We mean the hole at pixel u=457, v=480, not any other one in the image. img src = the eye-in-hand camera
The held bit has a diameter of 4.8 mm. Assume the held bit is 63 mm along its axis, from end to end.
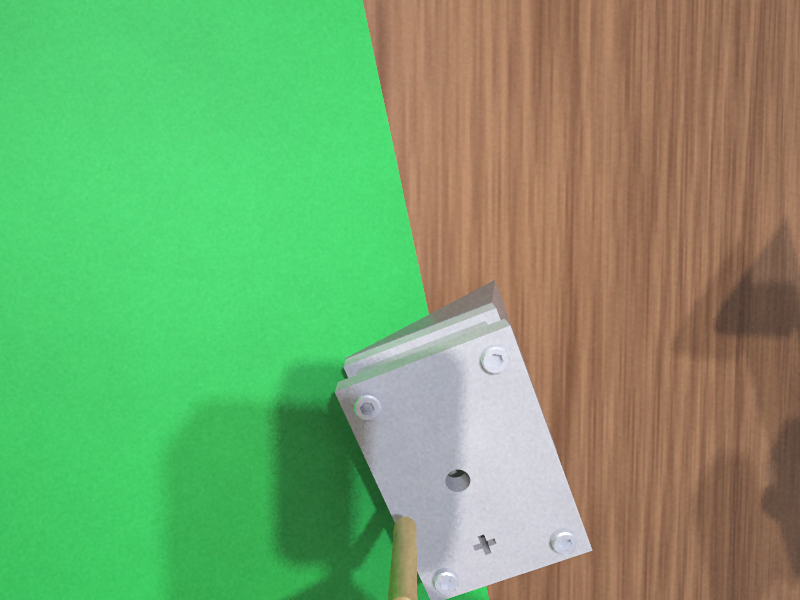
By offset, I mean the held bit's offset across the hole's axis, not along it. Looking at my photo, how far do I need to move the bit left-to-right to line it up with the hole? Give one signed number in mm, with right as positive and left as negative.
+12 mm

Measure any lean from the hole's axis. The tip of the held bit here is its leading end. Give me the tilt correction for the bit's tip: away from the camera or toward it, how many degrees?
Toward the camera, 12°

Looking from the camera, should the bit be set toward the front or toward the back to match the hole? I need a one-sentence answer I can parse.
It should be set toward the front.

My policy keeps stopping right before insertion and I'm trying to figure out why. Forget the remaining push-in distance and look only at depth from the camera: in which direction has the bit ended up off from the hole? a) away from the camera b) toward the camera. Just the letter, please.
a
